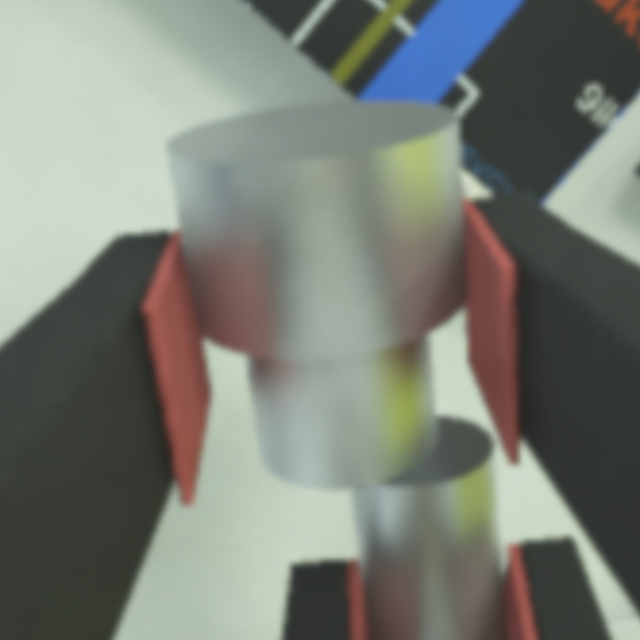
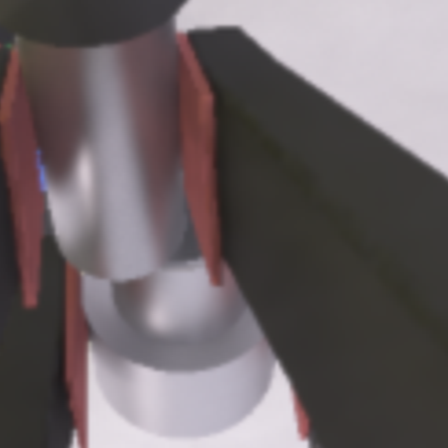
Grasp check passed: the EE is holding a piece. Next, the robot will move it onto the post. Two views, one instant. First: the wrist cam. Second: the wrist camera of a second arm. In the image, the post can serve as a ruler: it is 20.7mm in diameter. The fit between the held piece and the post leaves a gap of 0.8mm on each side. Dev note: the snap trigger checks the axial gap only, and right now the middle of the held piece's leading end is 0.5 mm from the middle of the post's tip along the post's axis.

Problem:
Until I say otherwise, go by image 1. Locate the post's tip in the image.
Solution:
(419, 448)
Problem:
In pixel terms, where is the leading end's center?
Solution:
(349, 442)
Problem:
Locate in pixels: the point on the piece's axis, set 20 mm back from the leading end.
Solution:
(333, 309)
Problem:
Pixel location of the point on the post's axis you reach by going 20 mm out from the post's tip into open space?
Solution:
(406, 311)
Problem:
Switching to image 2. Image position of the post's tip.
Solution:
(120, 226)
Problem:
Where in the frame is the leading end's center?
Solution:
(178, 207)
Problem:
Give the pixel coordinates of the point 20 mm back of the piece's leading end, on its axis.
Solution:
(181, 280)
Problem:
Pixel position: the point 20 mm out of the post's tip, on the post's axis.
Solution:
(129, 296)
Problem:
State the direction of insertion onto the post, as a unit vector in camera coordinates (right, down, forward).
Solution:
[-0.06, -0.70, -0.72]
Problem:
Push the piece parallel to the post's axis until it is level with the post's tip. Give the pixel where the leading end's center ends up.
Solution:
(178, 205)
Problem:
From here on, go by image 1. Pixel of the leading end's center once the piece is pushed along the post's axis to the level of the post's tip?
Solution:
(349, 445)
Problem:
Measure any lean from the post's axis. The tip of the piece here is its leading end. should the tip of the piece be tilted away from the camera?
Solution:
no
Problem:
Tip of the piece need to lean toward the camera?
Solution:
Yes
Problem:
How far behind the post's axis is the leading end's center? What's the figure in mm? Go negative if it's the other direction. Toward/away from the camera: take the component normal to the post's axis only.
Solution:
3
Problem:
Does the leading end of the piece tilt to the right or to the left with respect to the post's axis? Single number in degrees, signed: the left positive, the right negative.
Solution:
1
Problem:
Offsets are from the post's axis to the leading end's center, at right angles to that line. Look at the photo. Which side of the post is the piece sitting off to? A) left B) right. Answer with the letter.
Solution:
A
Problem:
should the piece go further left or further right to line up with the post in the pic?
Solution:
further right
